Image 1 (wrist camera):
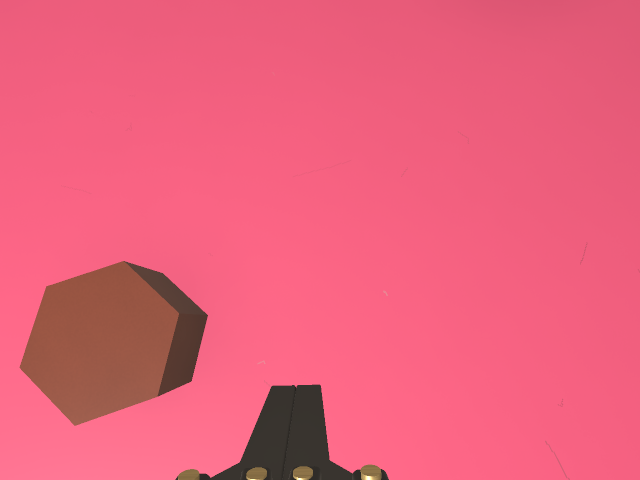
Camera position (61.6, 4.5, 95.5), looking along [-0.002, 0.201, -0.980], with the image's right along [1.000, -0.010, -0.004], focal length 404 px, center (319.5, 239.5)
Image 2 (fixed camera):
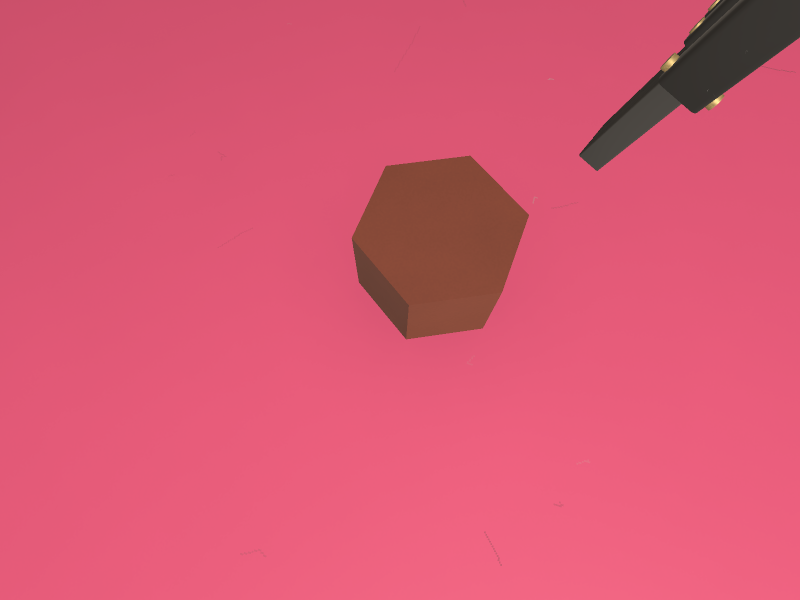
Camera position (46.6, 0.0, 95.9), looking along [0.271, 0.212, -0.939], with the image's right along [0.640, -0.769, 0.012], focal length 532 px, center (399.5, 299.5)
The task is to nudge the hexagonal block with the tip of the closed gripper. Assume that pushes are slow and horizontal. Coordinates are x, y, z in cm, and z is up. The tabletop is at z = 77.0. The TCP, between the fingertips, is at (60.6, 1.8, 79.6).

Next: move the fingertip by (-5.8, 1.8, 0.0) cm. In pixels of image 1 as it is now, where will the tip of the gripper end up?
(143, 348)

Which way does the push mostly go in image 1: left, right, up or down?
left

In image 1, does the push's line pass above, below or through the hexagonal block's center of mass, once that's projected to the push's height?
Through it

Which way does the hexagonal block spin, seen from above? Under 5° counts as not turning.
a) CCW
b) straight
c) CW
b

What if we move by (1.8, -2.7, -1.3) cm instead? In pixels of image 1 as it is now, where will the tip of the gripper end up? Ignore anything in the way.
(343, 464)

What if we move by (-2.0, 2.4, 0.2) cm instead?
(243, 331)

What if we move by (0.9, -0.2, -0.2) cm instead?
(319, 400)

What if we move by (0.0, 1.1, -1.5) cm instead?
(298, 363)
